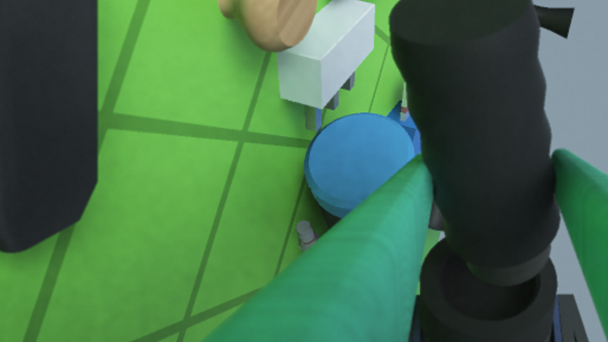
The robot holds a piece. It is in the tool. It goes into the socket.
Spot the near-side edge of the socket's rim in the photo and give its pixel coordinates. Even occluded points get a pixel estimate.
(485, 317)

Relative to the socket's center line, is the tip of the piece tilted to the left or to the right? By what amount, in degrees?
Right, 10°

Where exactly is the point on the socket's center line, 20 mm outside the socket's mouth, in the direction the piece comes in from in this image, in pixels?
(491, 212)

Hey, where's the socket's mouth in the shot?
(488, 276)

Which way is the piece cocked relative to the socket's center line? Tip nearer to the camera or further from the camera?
Further

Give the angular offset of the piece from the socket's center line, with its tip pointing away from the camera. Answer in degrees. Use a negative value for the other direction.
5

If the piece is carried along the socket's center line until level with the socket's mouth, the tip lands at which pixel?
(505, 276)

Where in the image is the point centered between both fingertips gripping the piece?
(492, 170)

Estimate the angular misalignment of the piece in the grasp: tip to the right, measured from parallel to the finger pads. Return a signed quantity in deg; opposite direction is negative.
8

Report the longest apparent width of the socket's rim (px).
96 px

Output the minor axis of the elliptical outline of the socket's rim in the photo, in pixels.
77 px

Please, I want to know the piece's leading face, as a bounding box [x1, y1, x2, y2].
[467, 217, 549, 285]

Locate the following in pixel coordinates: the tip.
(507, 249)

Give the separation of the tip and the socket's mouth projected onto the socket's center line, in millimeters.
9.0 mm
